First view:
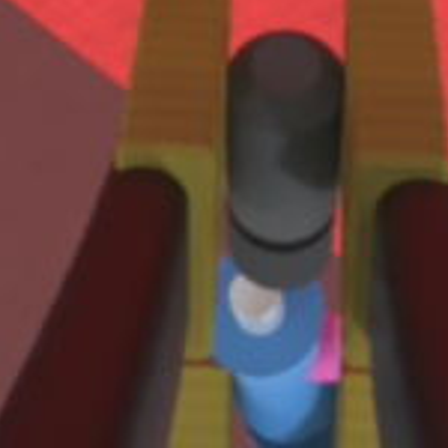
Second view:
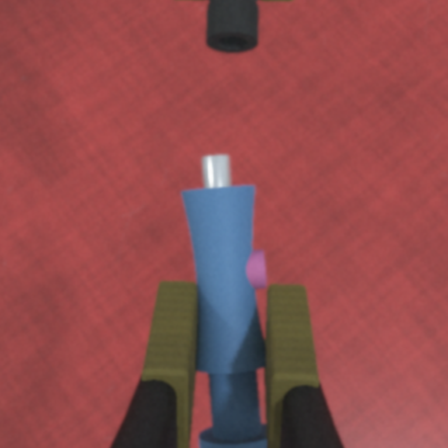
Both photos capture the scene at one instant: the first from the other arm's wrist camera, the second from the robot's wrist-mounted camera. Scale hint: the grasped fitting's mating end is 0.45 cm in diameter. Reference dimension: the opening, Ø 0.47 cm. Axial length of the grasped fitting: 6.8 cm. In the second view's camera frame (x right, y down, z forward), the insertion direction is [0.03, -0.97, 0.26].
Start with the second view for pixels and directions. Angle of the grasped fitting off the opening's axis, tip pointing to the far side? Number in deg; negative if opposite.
-10
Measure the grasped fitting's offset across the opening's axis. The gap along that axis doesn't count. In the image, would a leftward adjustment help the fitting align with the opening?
No
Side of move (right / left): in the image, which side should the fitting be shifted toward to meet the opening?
Right
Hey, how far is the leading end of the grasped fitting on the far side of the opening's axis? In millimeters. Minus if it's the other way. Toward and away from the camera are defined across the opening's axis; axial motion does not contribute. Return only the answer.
4
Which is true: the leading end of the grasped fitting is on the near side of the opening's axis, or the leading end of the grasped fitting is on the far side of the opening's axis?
Far side
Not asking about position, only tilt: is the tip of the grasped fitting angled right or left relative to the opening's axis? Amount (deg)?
6° left
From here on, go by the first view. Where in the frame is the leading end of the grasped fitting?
[254, 293]
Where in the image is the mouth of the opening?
[280, 240]
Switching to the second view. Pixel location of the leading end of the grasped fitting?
[215, 156]
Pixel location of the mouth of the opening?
[232, 43]
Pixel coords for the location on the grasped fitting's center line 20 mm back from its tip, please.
[225, 284]
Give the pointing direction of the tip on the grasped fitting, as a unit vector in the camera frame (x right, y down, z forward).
[-0.08, -0.99, 0.08]
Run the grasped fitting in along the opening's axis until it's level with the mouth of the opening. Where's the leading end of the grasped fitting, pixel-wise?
[218, 52]
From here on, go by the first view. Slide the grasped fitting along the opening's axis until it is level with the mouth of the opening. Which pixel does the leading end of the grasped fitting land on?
[254, 192]
